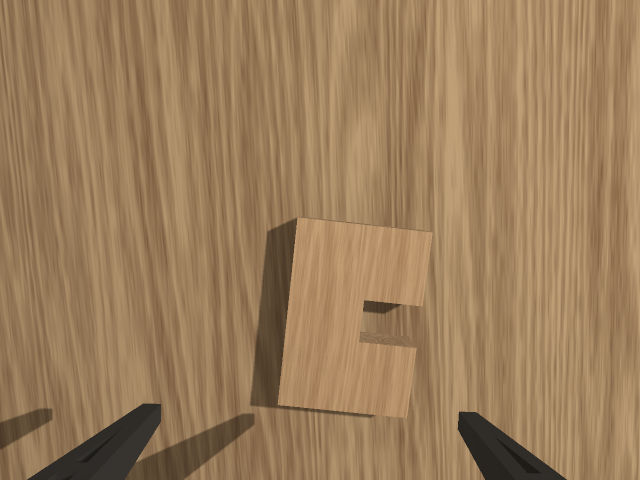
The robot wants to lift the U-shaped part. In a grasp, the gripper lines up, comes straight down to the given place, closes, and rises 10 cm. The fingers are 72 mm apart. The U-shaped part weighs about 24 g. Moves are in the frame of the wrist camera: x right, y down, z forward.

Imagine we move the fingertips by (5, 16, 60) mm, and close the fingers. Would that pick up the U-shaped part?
Yes.
